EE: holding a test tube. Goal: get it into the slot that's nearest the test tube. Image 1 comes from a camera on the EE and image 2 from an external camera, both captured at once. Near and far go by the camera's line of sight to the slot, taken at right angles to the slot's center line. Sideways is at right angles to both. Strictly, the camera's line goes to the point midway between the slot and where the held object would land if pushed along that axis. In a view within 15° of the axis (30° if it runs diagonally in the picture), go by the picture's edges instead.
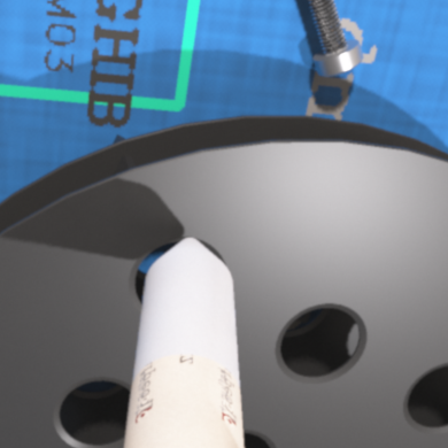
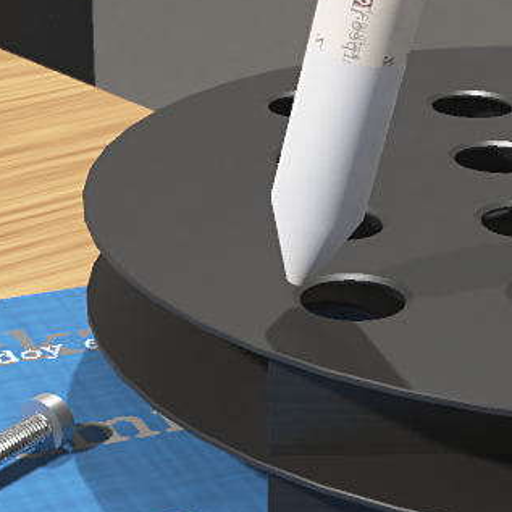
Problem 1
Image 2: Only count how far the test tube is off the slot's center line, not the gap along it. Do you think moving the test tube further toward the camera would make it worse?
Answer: Yes

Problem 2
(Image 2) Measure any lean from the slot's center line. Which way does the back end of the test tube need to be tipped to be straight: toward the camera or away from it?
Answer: The back end needs to be tipped away from the camera.

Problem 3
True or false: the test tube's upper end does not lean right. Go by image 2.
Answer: false

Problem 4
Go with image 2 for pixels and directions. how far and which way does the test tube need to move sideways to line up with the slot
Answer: 13.4 mm right
